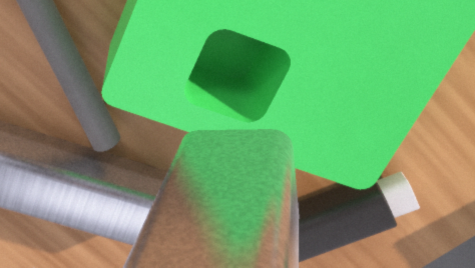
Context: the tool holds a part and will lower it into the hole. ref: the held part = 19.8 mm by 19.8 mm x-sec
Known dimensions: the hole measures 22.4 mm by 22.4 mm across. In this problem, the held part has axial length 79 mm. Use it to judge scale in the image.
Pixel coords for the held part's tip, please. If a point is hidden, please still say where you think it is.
(239, 179)
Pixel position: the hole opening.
(236, 77)
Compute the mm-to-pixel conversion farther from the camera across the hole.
3.5
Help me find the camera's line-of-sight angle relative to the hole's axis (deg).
28°
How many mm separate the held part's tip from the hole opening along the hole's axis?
42.9 mm
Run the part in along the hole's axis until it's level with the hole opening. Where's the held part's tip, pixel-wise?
(215, 74)
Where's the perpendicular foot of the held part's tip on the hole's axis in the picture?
(269, 183)
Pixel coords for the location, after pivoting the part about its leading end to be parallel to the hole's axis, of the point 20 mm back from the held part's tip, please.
(258, 262)
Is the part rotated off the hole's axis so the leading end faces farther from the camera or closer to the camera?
Farther
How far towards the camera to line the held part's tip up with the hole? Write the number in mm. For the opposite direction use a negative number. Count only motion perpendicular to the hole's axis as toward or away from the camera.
-2.3
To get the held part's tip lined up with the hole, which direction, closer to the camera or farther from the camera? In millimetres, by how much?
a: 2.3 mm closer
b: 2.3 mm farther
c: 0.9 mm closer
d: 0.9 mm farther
b
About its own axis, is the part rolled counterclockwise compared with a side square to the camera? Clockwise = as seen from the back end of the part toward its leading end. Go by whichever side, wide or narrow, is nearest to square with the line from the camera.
Yes
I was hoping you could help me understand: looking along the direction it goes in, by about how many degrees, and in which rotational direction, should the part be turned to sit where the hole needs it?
30° clockwise
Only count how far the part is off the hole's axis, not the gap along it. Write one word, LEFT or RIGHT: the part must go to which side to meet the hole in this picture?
RIGHT
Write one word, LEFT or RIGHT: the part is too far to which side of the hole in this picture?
LEFT
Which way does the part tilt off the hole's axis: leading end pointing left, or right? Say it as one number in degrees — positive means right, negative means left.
12
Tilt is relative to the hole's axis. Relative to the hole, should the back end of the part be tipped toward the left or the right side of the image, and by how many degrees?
Toward the right side, 12 degrees
